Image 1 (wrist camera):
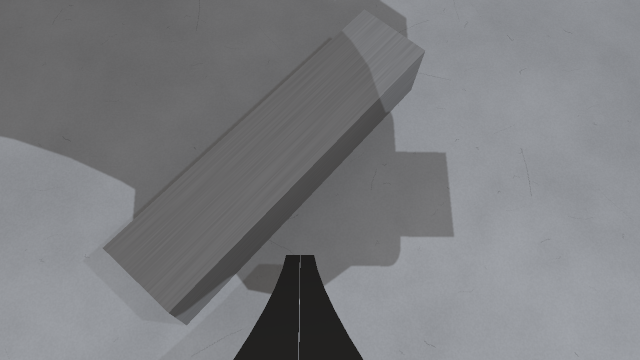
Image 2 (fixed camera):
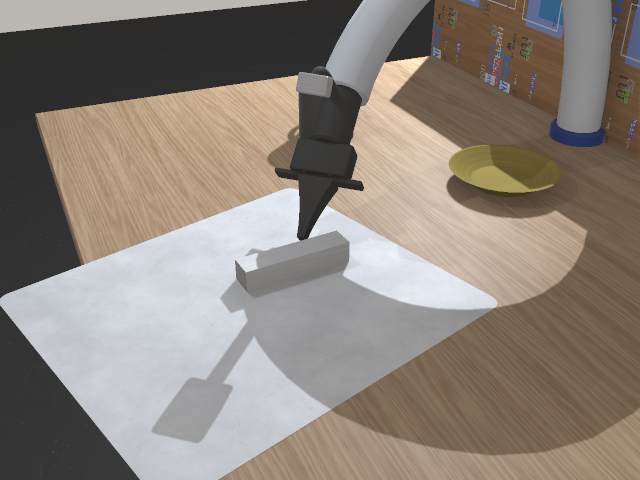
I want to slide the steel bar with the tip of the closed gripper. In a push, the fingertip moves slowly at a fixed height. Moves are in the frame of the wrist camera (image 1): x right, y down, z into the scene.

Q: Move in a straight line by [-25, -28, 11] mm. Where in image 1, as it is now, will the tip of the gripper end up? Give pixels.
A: [232, 190]

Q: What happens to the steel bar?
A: It slides, and turns clockwise by about 20° (seen from above).

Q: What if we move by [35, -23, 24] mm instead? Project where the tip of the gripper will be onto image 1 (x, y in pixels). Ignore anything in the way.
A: [390, 201]
